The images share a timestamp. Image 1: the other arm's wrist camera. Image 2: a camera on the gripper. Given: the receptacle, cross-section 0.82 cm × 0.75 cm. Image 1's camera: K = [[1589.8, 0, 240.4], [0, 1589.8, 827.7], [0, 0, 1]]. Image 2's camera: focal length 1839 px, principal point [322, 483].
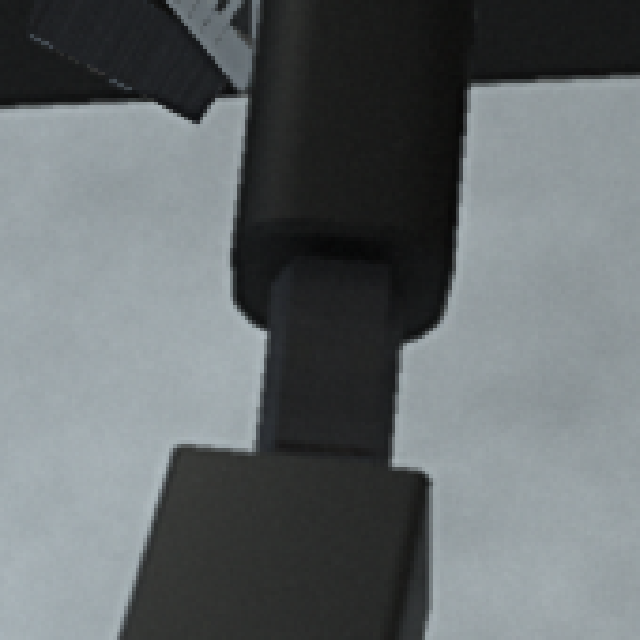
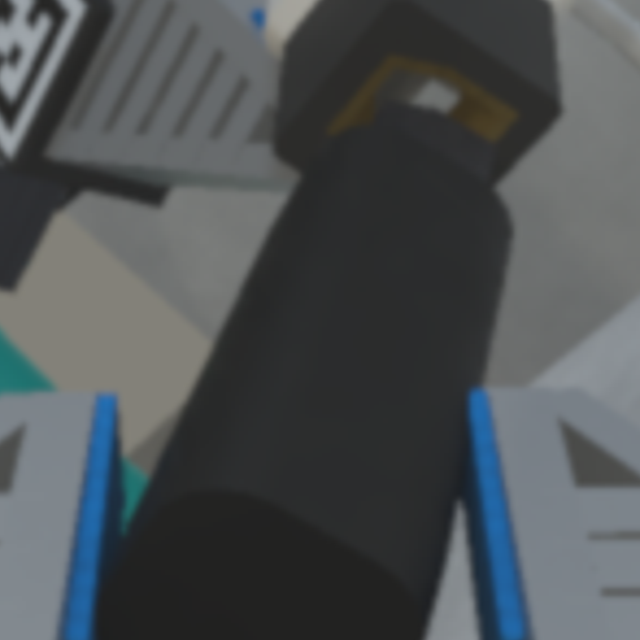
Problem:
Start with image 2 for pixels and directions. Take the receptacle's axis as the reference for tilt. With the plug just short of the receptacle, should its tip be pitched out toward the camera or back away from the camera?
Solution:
Out toward the camera
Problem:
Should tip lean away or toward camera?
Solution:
toward
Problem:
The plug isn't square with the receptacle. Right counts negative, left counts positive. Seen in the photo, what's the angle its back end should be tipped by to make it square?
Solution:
-7°
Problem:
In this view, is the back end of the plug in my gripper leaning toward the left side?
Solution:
Yes
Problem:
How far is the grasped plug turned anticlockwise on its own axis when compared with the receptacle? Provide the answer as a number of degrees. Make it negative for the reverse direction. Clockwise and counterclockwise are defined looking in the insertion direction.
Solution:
8
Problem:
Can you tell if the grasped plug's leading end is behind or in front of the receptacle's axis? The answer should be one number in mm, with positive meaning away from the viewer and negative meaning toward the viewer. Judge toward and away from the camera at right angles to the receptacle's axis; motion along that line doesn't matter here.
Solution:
0.0
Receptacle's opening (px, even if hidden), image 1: [307, 532]
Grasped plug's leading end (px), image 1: [320, 478]
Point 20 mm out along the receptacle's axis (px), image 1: [369, 270]
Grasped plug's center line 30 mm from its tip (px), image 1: [364, 32]
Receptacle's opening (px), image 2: [415, 130]
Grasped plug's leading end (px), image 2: [414, 164]
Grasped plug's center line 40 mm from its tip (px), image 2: [297, 503]
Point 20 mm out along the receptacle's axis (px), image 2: [412, 323]
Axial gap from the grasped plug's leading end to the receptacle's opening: 3.9 mm
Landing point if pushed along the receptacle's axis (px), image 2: [414, 130]
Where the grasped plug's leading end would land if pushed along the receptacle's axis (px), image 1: [307, 532]
